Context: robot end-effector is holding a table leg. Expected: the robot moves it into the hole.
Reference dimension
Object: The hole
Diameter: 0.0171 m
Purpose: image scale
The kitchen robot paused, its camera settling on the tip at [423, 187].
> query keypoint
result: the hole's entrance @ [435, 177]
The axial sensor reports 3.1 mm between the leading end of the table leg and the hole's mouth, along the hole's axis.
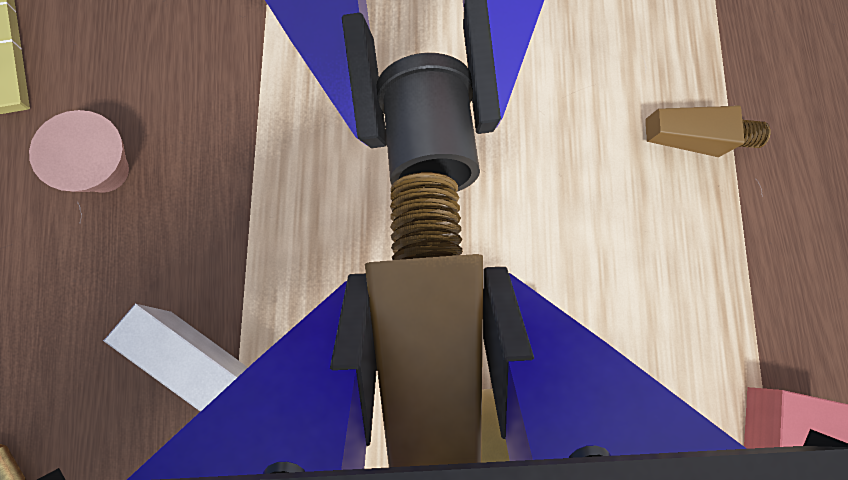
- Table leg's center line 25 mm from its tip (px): [429, 292]
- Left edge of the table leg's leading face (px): [392, 189]
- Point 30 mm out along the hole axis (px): [449, 301]
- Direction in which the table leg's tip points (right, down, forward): [-0.05, -0.94, 0.35]
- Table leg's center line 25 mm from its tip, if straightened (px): [435, 291]
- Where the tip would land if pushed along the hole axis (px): [422, 175]
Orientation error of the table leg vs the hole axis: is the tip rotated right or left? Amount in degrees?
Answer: 3 degrees right
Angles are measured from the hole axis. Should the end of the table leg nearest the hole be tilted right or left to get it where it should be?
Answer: left
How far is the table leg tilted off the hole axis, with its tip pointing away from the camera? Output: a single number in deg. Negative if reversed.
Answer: -1
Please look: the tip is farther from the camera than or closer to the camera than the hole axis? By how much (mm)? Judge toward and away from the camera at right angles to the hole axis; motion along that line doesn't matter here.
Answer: 2 mm closer
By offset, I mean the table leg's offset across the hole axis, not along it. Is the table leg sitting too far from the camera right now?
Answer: No
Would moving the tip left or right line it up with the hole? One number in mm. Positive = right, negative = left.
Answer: 3
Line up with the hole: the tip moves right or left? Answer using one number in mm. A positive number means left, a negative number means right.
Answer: -3
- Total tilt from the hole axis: 3 degrees
